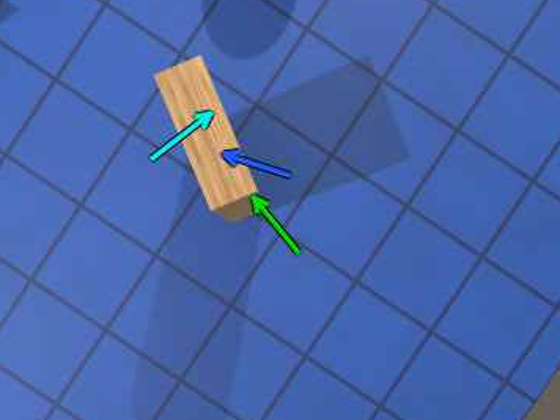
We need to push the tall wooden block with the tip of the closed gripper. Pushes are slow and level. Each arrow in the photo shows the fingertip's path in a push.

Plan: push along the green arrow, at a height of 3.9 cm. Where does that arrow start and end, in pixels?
From [298, 252] to [254, 198]

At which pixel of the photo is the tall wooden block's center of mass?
[219, 155]

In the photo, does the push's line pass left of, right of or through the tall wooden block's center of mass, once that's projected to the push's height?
Through it

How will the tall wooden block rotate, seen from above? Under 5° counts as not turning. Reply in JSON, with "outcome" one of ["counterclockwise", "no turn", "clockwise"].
{"outcome": "no turn"}
